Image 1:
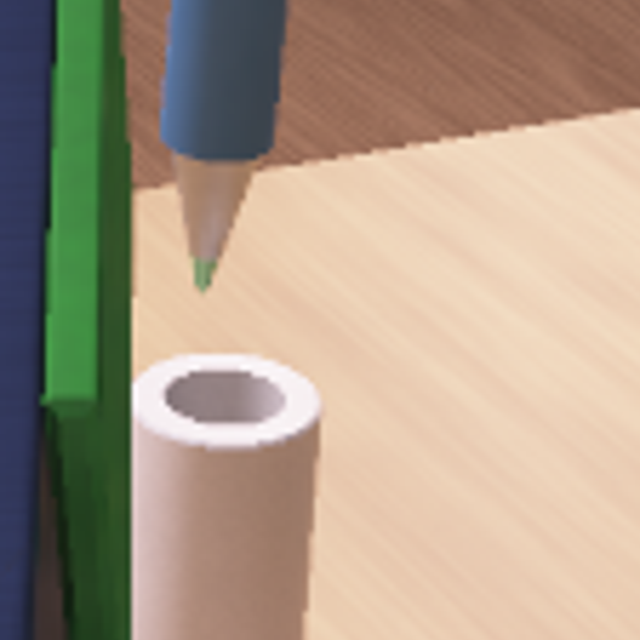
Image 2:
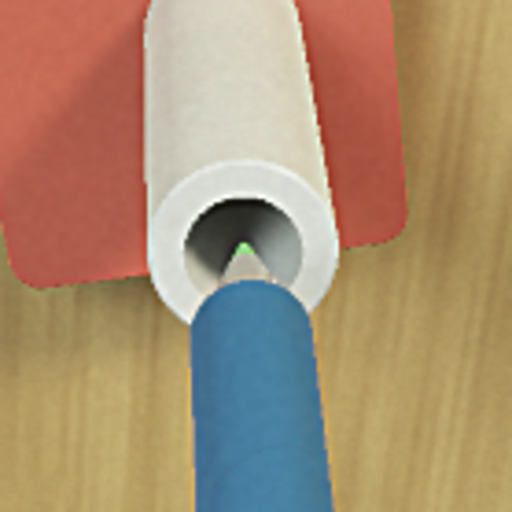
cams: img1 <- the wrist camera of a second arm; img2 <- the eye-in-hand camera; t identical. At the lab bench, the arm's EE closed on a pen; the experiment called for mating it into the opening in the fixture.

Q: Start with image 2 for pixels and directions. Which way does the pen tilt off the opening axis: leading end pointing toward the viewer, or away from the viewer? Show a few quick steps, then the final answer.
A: Leading end at (244, 248)
30 mm back along its center line: (257, 418)
If it were straight, that would be at (258, 399)
The difference has a component of 18.9 px away from the viewer
At about 10.91 px/mm, that's 18.9 / 10.91 = 1.7 mm
Its rear end leans asin(1.7 / 30) = 3° that way, so its leading end points toward the viewer
=> toward
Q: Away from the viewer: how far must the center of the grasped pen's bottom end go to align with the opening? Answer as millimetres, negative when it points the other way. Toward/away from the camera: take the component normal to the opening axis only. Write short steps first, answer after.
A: Image 2: leading end at (244, 248), opening at (243, 254)
Image 1: leading end at (202, 290), opening at (224, 397)
Let g be the gap along the axis, d the offset away from image 2's camera, and s the offset to the right in image 2
s ≈ 0.1 mm
In image 2 it looks -0.5 mm out along the axis: 0.4 g + 0.91 d = -0.5
In image 1 it looks 9.9 mm out along the axis: 0.89 g - 0.36 d + 0.3 s = 9.9
Solving: g = 9.2 mm, d = -4.6 mm
=> 4.6
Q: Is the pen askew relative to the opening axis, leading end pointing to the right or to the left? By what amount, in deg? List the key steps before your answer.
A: Leading end at (244, 248)
30 mm back along its center line: (257, 418)
If it were straight, that would be at (258, 399)
The difference has a component of 2.9 px to the left
At about 12.06 px/mm, that's 2.9 / 12.06 = 0.2 mm
Its rear end leans asin(0.2 / 30) = 0° that way
=> 0°
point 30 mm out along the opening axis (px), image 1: (243, 106)
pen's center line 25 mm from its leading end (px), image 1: (225, 52)
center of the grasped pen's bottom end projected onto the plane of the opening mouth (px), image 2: (240, 209)
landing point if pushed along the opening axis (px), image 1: (196, 377)
